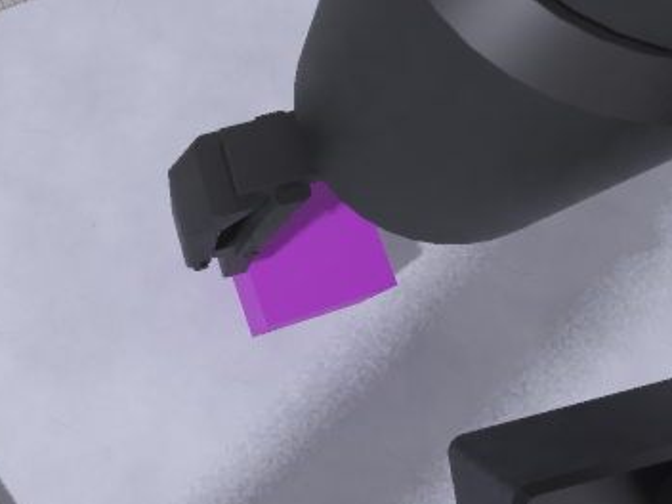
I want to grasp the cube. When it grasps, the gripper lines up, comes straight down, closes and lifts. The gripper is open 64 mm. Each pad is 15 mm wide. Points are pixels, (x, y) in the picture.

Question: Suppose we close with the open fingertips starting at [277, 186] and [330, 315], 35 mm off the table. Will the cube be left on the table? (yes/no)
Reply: no
